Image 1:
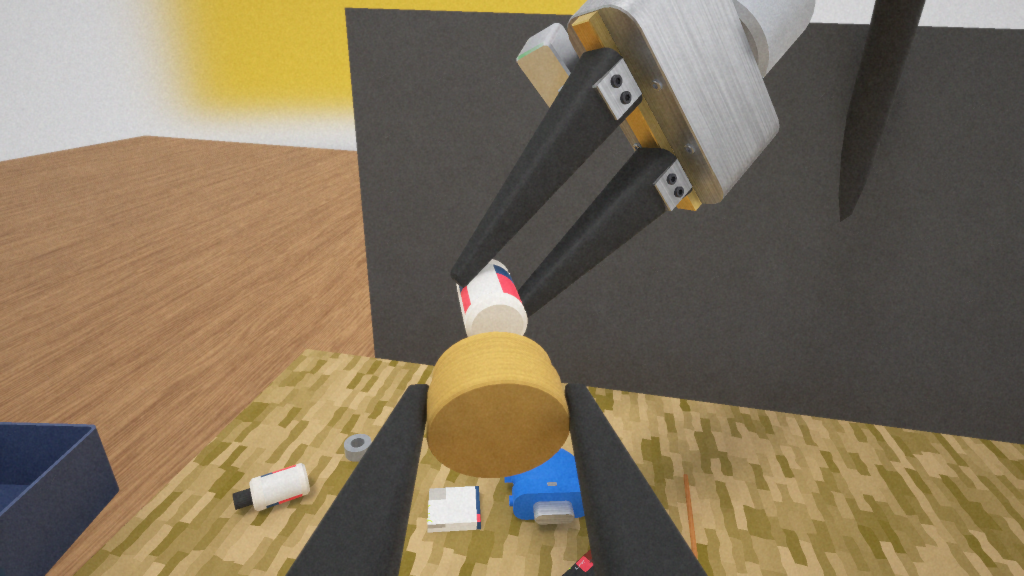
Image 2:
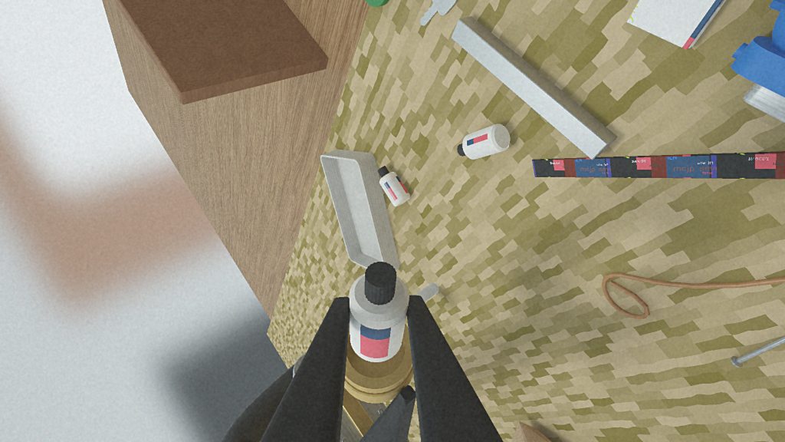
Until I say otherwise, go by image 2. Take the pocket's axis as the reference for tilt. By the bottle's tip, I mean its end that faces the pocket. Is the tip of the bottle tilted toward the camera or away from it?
toward

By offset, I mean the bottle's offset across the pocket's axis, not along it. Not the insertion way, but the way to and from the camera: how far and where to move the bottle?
5 mm farther from the camera

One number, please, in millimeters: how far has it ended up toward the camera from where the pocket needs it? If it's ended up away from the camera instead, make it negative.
+5 mm

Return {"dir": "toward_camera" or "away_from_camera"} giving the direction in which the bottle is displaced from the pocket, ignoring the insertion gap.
{"dir": "toward_camera"}

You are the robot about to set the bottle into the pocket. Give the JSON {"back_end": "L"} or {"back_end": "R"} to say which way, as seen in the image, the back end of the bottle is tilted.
{"back_end": "R"}
